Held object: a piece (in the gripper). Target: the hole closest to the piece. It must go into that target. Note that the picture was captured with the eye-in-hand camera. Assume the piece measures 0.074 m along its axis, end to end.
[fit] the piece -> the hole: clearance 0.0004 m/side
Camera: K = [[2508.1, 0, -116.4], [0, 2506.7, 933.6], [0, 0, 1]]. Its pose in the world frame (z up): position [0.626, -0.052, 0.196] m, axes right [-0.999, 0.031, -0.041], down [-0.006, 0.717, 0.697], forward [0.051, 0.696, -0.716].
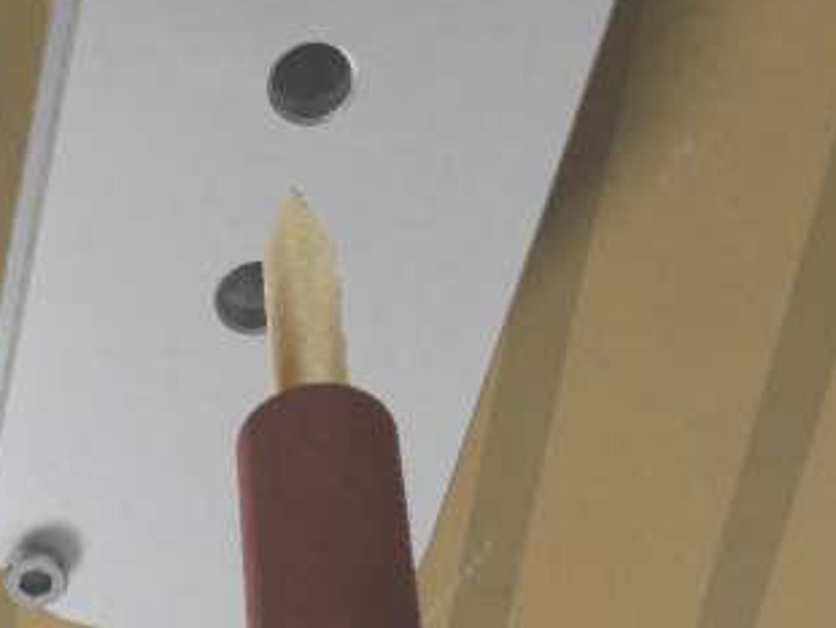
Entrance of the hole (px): (312, 83)
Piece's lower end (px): (293, 191)
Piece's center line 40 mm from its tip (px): (330, 595)
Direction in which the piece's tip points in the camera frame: [0.05, -0.78, 0.62]
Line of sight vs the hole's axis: 26 degrees
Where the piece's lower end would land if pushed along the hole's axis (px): (278, 99)
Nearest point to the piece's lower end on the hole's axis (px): (329, 175)
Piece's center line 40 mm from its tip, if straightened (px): (345, 526)
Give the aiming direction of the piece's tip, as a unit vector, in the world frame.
[-0.01, -0.13, -0.99]
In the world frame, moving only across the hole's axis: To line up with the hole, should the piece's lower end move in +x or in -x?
-x
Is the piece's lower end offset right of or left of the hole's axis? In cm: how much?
Left, 0.26 cm
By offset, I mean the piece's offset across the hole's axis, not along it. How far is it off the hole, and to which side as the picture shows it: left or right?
2.6 mm to the left
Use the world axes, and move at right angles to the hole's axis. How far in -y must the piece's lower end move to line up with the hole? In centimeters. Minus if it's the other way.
0.12
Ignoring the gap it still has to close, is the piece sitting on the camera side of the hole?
No
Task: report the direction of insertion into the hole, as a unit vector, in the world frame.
[0.00, 0.00, -1.00]
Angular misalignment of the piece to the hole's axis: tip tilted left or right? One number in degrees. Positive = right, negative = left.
2
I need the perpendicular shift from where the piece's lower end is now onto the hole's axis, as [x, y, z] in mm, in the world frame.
[-2.4, -1.2, 0.0]
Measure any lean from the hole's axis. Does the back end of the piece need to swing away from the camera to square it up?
No
